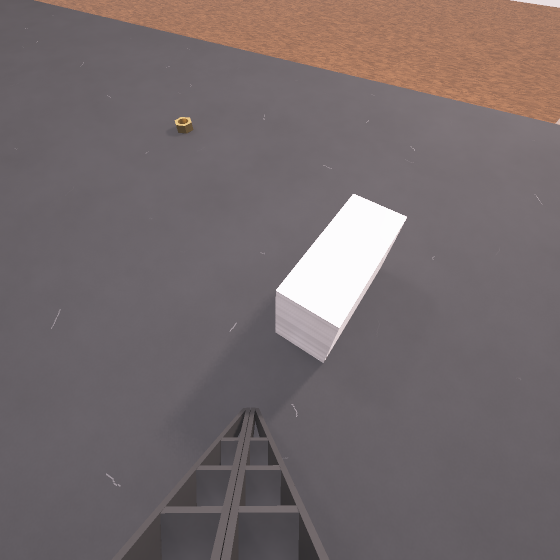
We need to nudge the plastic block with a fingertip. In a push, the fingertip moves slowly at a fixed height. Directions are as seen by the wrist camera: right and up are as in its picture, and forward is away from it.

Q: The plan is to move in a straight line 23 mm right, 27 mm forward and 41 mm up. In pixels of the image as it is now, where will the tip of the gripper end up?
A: (302, 308)

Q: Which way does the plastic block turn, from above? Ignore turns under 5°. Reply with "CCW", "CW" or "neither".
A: CW

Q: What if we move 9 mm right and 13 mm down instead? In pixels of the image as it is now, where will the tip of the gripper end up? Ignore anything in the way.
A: (273, 443)

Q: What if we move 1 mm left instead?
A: (248, 413)
